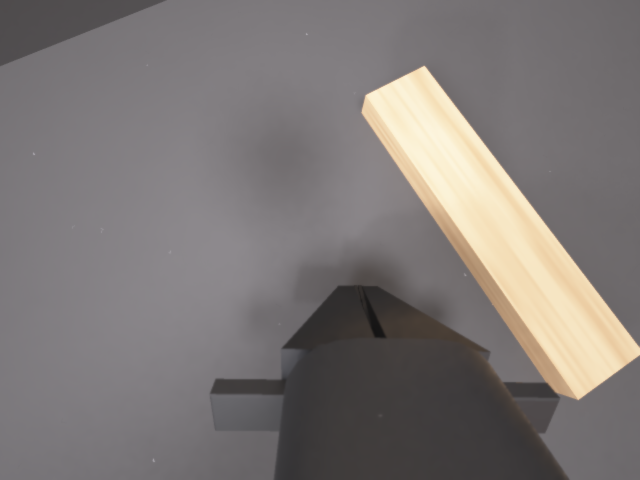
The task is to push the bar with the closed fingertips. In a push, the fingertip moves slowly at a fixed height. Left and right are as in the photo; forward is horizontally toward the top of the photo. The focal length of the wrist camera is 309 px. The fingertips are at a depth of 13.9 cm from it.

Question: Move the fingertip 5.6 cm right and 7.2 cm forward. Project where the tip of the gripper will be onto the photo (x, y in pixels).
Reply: (464, 149)

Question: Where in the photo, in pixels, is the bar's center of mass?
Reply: (483, 216)

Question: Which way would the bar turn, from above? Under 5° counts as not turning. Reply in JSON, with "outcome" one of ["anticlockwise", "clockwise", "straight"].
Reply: {"outcome": "clockwise"}

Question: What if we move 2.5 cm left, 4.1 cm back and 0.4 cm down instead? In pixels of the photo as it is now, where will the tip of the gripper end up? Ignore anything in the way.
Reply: (300, 390)

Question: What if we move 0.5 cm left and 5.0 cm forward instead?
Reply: (343, 188)
